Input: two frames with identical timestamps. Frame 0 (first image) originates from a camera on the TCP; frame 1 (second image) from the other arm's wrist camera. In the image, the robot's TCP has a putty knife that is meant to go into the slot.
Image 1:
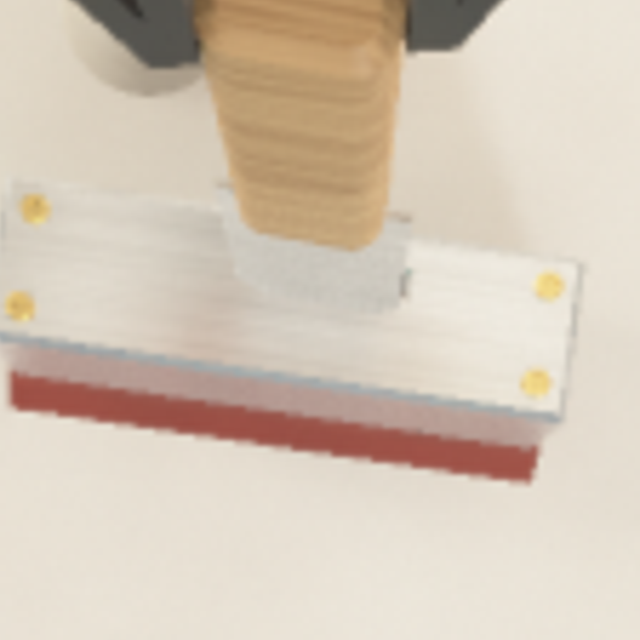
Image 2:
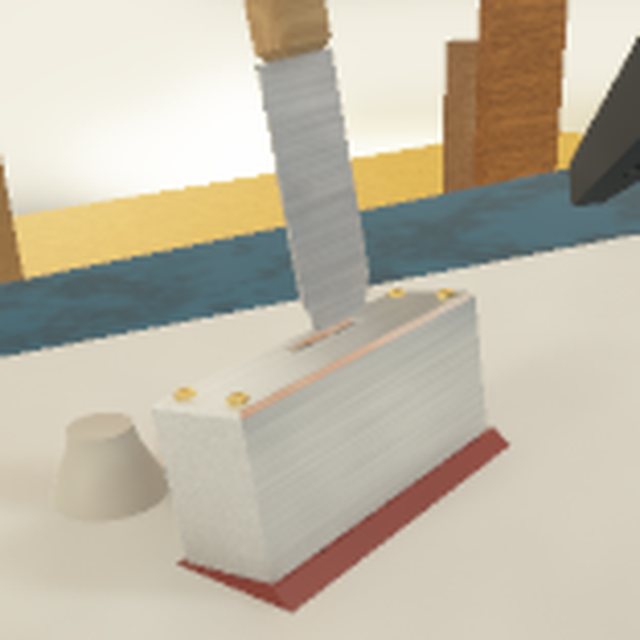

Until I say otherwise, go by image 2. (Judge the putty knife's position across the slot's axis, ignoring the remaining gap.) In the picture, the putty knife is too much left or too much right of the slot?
Too much right
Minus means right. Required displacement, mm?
4.4 mm
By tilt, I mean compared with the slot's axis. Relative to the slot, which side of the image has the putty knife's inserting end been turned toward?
Right
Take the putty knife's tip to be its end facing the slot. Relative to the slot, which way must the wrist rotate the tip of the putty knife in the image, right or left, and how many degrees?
Left, 2 degrees
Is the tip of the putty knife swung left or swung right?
It's swung right.
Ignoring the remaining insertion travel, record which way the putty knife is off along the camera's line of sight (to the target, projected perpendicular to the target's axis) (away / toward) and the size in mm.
Toward, 3.5 mm
